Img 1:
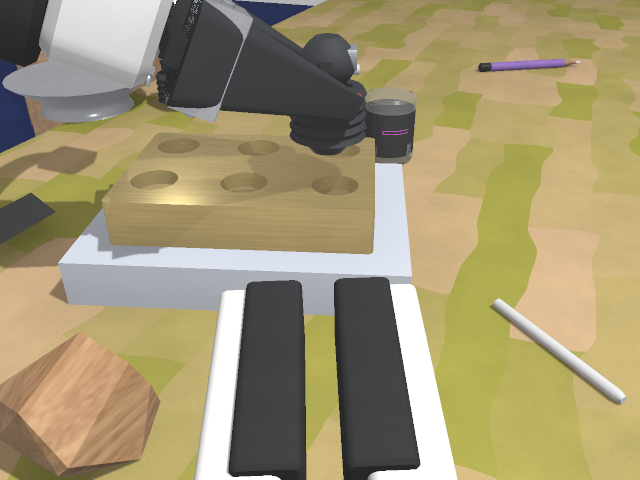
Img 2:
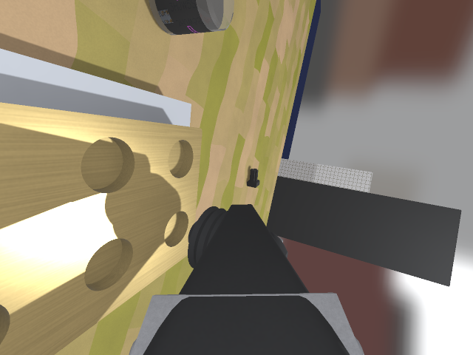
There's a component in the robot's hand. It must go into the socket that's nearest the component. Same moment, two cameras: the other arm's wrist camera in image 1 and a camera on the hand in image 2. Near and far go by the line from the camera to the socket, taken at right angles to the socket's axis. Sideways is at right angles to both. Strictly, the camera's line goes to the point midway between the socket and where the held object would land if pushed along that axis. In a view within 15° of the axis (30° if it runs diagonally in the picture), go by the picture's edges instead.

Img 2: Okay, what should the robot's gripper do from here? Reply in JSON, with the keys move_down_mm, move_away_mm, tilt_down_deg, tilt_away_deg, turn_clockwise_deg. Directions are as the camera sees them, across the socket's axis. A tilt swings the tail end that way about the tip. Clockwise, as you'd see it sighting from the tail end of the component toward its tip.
{"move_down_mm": 1.2, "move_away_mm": 5.0, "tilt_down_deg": 0, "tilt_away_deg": 0, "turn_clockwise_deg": 0}

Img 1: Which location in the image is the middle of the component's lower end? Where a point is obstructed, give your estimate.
(327, 149)

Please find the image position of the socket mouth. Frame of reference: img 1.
(335, 185)

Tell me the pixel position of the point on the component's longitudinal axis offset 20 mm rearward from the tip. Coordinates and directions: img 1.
(327, 105)

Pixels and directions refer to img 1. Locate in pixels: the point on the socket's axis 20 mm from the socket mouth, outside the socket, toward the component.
(335, 142)

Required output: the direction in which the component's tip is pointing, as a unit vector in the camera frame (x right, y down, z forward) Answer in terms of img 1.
[0.00, 0.86, 0.51]

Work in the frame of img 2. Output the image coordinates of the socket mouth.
(177, 228)

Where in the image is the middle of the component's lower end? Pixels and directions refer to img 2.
(195, 232)

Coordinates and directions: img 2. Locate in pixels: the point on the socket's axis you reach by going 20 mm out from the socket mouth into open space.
(206, 238)

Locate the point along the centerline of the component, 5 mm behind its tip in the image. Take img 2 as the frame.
(203, 235)

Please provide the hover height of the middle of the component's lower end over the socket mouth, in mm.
15 mm

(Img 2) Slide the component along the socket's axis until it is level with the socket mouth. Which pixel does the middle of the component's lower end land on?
(173, 225)

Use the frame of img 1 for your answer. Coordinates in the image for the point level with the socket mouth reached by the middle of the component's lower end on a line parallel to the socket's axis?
(327, 181)

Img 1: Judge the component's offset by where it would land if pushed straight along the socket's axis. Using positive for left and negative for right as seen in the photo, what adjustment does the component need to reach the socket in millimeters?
-3 mm
